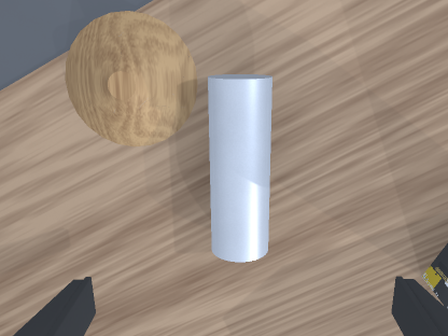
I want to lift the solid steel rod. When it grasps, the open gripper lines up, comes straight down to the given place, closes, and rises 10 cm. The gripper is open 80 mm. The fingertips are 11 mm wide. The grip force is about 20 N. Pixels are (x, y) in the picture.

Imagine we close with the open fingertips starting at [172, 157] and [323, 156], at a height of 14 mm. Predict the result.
It's held firmly, and lifts cleanly.
